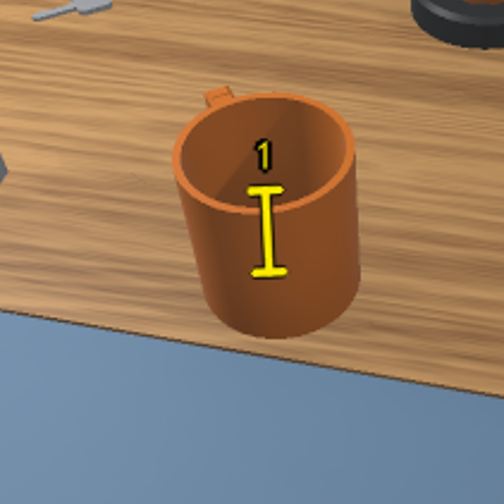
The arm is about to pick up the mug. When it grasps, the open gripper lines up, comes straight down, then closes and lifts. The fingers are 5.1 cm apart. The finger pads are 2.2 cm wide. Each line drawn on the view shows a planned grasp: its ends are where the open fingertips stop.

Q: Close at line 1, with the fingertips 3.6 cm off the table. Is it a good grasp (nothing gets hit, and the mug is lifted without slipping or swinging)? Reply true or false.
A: false
